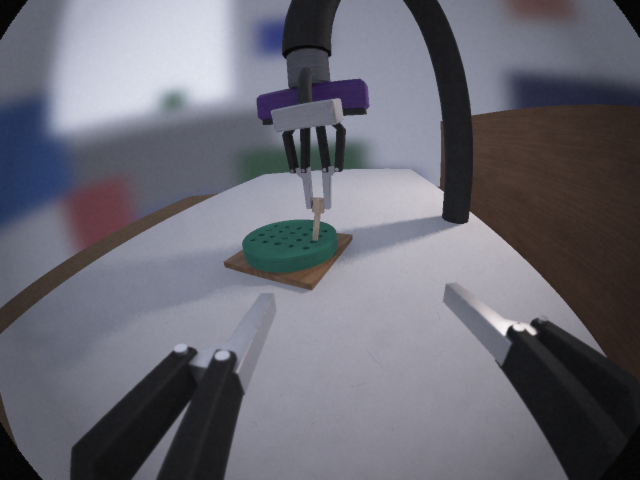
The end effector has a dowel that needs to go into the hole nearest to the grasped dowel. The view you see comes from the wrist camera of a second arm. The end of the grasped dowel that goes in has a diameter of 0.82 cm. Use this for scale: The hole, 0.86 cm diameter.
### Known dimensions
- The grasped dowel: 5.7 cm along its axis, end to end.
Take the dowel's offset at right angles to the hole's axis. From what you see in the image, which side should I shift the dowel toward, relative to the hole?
The left

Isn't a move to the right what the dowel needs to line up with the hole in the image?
No

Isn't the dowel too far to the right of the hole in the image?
Yes

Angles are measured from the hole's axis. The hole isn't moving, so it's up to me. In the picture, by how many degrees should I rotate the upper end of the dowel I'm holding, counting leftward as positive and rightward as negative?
10°
